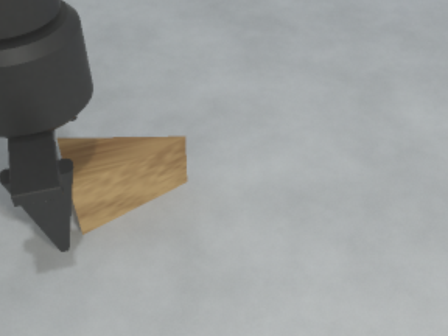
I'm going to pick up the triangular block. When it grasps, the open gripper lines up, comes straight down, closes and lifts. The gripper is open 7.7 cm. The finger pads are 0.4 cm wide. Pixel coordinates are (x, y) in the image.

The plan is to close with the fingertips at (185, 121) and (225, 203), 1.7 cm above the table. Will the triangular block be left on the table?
Yes
